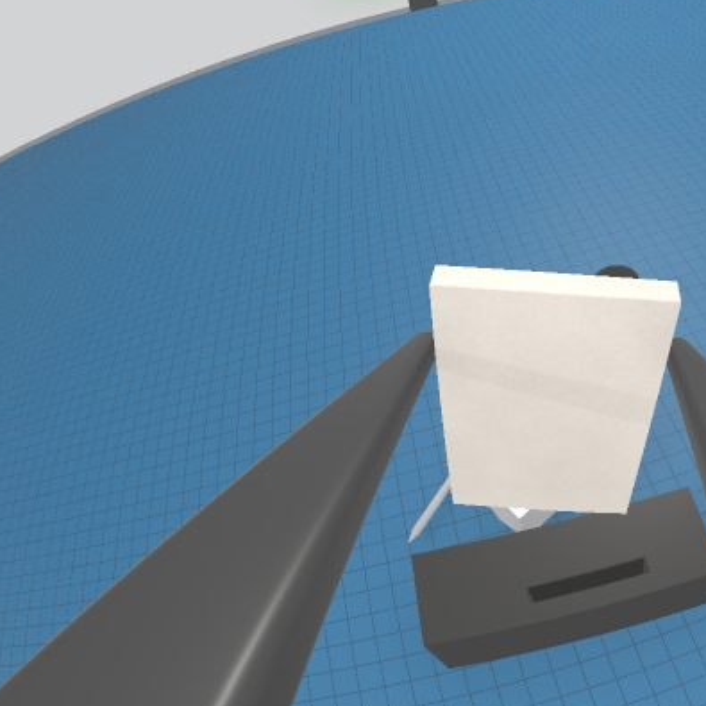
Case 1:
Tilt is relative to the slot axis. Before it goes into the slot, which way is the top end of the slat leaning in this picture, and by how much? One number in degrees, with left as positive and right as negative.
-10°
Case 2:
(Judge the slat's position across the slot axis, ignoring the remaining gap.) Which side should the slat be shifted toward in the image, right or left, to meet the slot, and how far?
Right, 8.7 mm
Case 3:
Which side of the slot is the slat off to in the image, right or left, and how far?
Left, 8.7 mm
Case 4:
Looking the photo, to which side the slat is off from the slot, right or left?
Left
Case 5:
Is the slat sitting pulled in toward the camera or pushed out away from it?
Pulled in toward the camera, 6.5 mm.
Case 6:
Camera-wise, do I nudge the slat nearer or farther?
farther
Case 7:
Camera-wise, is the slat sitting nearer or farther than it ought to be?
nearer
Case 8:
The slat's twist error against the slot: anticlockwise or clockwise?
The twist error is clockwise.
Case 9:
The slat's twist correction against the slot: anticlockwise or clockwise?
The twist correction is anticlockwise.
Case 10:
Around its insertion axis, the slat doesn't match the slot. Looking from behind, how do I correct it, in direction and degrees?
Counter-clockwise by 14°
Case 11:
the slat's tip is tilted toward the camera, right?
yes
